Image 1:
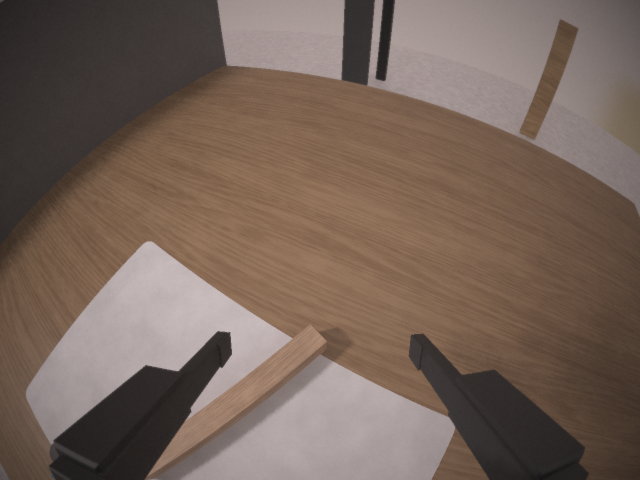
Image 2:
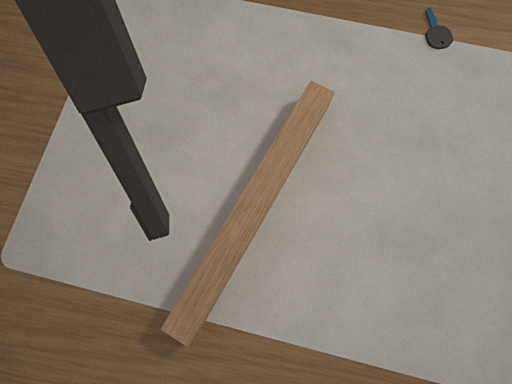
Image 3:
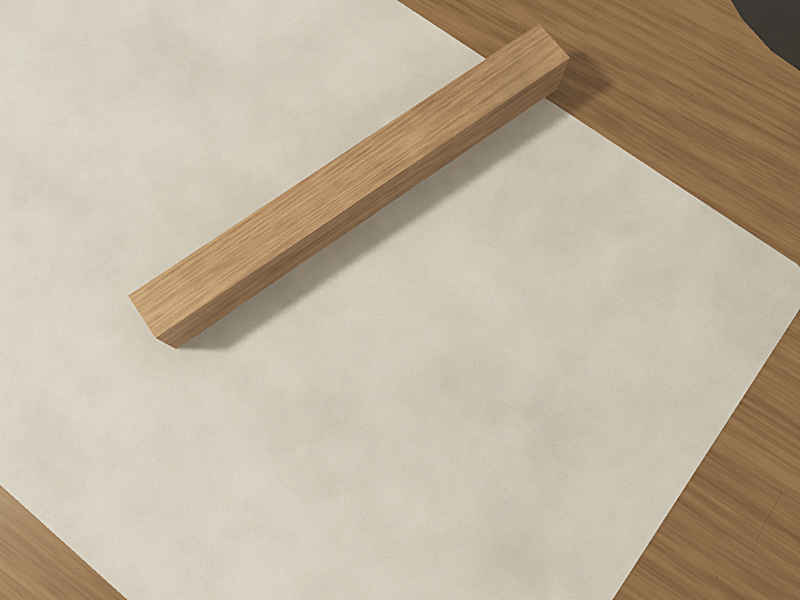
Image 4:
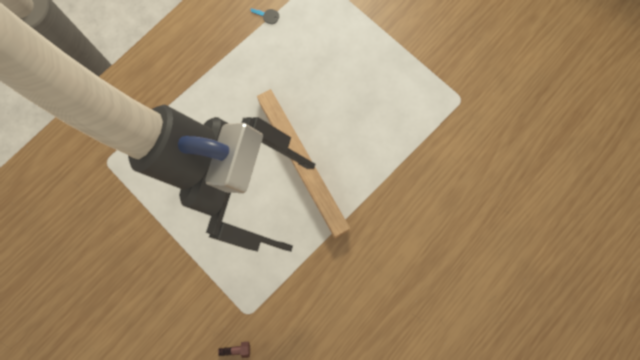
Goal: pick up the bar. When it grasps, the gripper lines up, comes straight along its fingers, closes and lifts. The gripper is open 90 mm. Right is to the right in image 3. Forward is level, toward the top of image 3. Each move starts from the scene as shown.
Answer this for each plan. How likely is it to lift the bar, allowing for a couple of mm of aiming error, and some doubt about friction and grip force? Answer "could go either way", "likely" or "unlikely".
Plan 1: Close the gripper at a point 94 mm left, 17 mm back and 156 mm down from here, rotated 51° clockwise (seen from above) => likely
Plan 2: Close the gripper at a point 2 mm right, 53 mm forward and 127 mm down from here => unlikely
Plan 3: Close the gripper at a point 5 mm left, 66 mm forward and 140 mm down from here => unlikely
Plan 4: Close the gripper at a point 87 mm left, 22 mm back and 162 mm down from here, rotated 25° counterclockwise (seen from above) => unlikely
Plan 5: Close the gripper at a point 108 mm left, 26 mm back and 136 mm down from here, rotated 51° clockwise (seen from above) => could go either way
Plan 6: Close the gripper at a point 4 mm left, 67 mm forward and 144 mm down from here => unlikely
